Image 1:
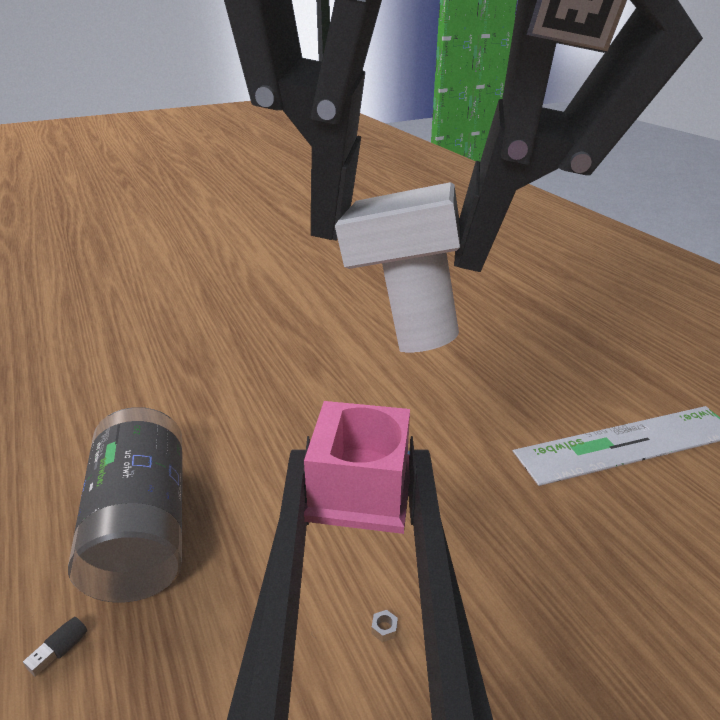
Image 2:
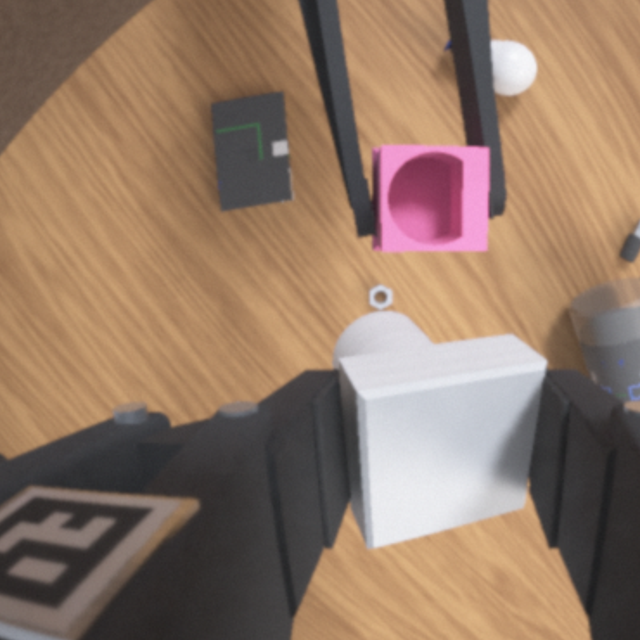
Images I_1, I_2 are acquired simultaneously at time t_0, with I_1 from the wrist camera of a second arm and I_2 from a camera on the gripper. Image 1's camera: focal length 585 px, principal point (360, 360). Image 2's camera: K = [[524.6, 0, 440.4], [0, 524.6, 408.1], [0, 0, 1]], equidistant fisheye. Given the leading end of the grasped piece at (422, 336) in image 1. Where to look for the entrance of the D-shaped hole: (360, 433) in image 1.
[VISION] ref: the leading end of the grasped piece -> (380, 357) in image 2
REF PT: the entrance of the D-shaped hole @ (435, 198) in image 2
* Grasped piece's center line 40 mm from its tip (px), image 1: (399, 210)
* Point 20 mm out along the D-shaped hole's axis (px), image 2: (451, 197)
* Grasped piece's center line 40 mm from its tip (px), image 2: (449, 453)
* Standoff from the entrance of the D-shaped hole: 10.7 mm
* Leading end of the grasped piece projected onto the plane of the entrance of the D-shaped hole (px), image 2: (377, 345)
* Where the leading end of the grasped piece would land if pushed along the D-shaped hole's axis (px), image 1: (420, 364)
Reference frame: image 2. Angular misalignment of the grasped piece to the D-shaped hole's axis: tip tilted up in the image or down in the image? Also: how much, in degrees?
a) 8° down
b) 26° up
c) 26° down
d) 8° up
d
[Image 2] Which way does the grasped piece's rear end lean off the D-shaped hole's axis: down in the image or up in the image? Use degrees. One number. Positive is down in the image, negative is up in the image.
8
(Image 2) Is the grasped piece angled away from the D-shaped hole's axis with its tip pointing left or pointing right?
Left
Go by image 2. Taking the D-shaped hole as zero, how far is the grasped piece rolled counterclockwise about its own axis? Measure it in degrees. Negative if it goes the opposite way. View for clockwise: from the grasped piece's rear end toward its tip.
1
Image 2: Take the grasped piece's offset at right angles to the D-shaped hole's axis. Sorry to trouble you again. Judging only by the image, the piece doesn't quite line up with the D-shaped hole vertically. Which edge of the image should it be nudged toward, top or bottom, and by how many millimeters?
Top, 36.2 mm
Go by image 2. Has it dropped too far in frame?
Yes
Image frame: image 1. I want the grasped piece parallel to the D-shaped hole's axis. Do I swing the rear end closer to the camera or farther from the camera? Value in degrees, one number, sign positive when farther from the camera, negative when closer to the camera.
-10
